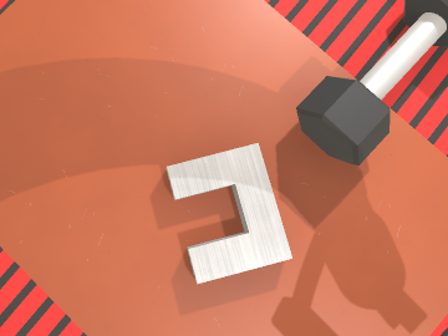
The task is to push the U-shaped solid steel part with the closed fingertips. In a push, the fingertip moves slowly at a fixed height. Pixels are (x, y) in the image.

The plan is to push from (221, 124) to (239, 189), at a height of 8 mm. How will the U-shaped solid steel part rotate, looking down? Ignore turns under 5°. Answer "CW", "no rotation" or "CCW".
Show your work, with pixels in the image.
In the image, it goes mostly down.
The center of mass is at (232, 210).
The push's line passes right of the center of mass.
Pushing down, right of the center of mass, turns it clockwise.
Answer: CW
